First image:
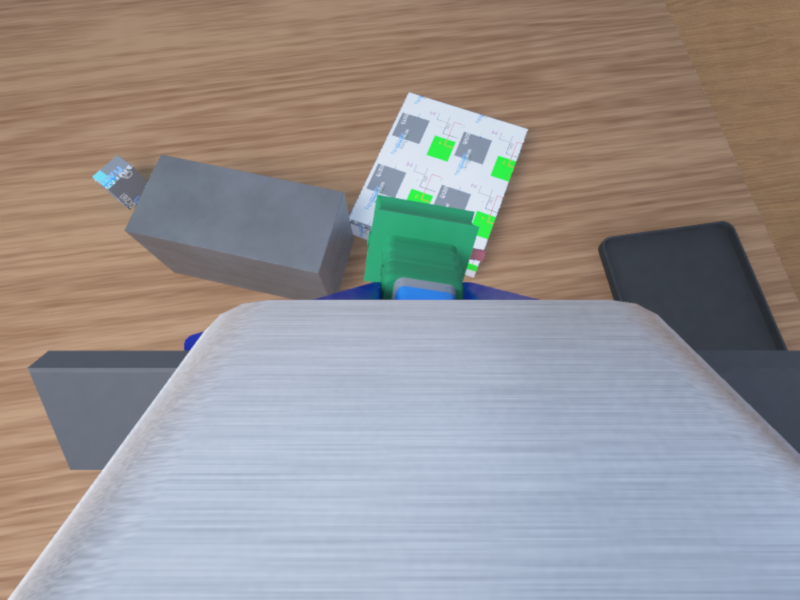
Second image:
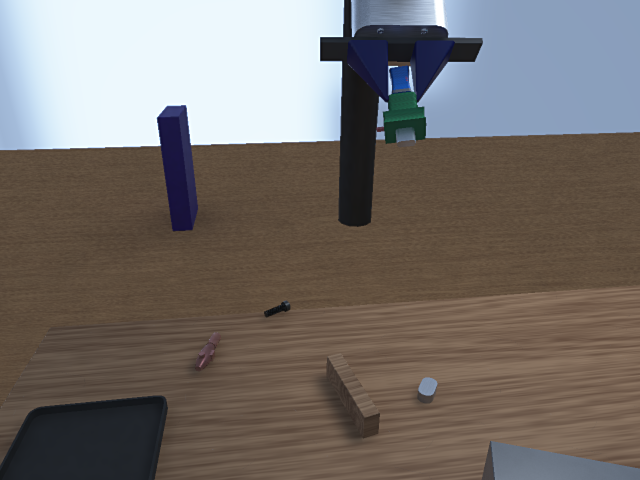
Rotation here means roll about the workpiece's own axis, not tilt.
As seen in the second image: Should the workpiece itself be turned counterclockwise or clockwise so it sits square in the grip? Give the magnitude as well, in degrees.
Clockwise, 10°
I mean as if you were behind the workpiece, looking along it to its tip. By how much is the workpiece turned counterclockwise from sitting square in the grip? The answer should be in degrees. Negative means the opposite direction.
-10
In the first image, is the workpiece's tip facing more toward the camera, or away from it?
Away
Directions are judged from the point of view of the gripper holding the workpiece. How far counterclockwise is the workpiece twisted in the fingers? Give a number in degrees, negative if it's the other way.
-10
